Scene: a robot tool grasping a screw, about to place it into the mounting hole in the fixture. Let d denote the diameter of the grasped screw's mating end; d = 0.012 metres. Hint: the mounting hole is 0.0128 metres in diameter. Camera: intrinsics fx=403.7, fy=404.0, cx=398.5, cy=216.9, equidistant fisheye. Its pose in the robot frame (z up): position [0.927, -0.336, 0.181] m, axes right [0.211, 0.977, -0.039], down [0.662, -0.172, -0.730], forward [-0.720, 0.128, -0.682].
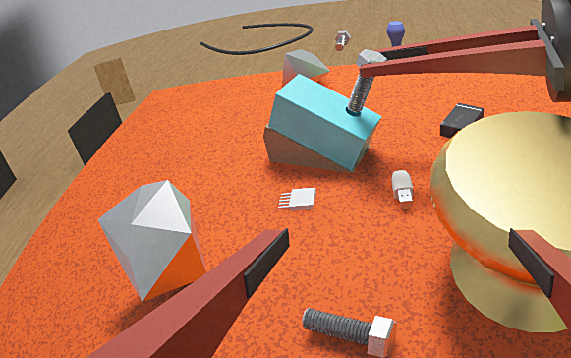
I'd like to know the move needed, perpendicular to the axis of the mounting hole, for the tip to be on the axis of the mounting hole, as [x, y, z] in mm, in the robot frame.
[0.1, 0.0, 0.0]
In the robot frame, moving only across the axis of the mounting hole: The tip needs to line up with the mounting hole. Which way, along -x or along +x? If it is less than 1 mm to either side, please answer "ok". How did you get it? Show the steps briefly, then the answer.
Move right ≈ 0.0 mm, along [0.28, 0.86, -0.43]
Move farther from the camera ≈ -0.1 mm, along [-0.94, 0.34, 0.07]
x: 0.0 × 0.28 + -0.1 × -0.94 = 0.1 mm
So: ok
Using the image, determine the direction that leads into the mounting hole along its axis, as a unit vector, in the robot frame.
[-0.21, -0.38, -0.90]
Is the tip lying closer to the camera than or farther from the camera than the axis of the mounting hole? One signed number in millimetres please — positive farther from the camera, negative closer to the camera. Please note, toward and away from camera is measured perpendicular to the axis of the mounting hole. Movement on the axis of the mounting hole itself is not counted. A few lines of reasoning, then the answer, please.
Tip at (354, 108), mounting hole at (353, 111)
Gap along the axis ≈ 2.8 mm
Pushed straight in, it lands at (353, 111)
Its miss has a component of 0.0 px farther from the camera
Scale that way ≈ 0.77 px/mm
Offset = 0.0 / 0.77 = 0.0 mm
So: 0.0
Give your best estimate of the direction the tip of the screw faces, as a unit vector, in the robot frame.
[-0.14, -0.37, -0.92]
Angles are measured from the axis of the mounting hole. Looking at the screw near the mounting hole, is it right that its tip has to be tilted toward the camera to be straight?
No
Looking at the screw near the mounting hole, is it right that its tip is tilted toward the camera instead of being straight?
Yes
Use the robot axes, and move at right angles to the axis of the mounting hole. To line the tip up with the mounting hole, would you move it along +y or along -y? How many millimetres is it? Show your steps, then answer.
Move right ≈ 0.0 mm, along [0.28, 0.86, -0.43]
Move farther from the camera ≈ -0.1 mm, along [-0.94, 0.34, 0.07]
y: 0.0 × 0.86 + -0.1 × 0.34 = 0.0 mm
So: 0.0 mm
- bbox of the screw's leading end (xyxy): [347, 103, 361, 112]
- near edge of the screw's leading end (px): (352, 112)
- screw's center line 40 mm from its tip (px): (371, 62)
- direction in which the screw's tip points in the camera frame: [-0.36, 0.64, 0.68]
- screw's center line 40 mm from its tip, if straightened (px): (372, 65)
